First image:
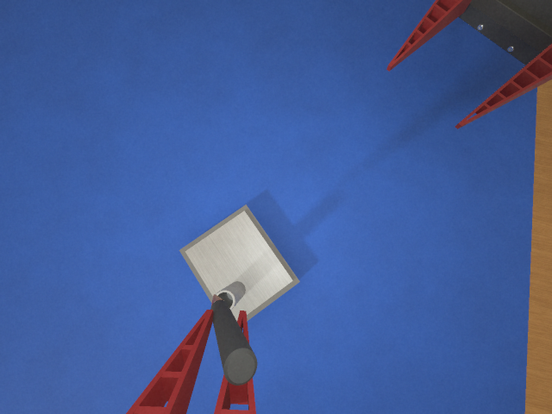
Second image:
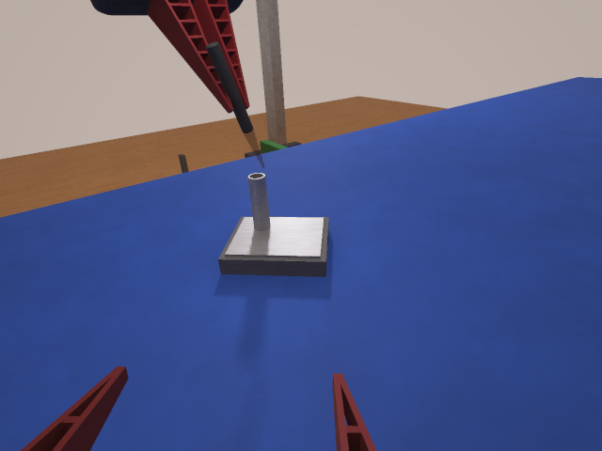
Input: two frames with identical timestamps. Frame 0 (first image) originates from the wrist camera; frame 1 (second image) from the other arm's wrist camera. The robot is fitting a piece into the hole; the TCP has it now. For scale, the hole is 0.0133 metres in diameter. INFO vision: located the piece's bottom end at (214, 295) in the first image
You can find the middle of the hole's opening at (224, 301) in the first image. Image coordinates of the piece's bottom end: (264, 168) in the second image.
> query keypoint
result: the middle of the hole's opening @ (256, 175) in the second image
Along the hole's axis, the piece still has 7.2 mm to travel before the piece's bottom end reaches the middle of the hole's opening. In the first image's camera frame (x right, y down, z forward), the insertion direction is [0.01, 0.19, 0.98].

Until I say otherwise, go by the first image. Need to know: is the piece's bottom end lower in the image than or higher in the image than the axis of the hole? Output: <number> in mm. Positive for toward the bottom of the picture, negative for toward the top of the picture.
-5
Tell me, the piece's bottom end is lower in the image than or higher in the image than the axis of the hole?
Higher
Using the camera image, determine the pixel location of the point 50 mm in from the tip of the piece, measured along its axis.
(221, 312)
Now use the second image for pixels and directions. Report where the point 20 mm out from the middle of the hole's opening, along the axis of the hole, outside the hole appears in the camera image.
(254, 155)
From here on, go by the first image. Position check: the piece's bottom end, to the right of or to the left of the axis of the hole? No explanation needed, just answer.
Left
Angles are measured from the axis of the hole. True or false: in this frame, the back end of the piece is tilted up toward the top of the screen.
False
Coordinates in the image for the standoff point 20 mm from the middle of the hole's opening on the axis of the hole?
(217, 306)
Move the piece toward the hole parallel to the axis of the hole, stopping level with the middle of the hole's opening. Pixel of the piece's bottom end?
(217, 294)
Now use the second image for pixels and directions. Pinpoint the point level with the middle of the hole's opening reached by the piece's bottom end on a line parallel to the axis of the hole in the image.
(264, 175)
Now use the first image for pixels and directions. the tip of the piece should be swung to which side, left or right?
right
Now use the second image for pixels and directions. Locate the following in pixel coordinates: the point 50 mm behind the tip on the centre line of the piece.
(244, 121)
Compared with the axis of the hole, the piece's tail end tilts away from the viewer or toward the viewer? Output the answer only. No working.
Toward
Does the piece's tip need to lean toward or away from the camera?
It needs to lean toward the camera.
